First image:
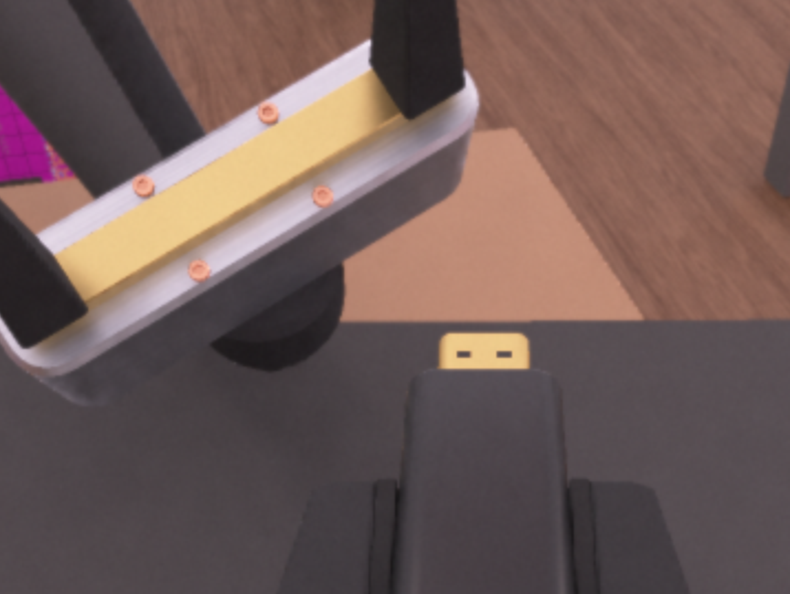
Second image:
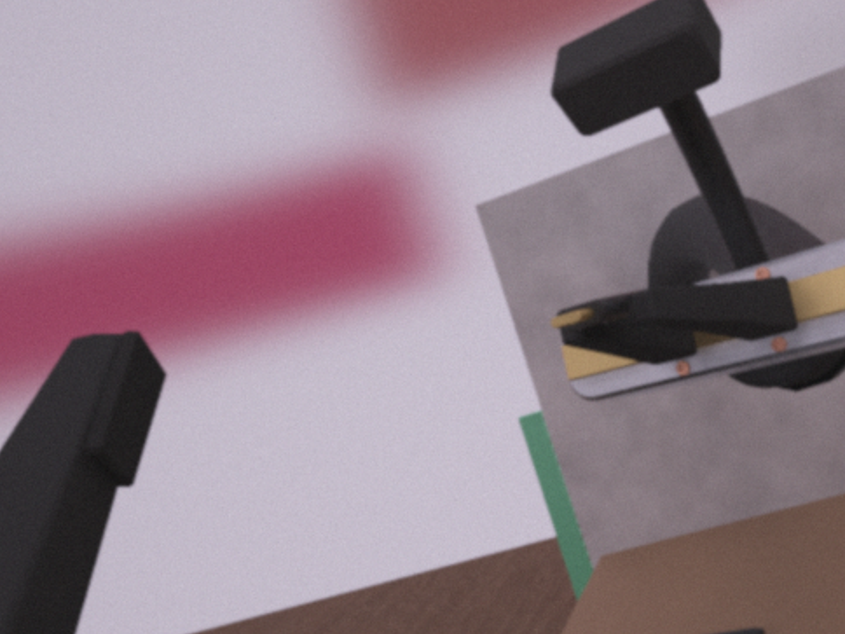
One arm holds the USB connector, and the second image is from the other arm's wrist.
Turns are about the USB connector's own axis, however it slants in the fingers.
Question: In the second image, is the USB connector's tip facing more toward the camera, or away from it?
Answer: Toward
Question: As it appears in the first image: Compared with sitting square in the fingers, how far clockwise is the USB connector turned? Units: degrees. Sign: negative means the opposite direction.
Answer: 0
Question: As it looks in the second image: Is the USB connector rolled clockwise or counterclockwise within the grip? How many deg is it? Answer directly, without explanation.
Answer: 0°
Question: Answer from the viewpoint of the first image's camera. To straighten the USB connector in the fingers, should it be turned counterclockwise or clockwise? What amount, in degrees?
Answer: 0°
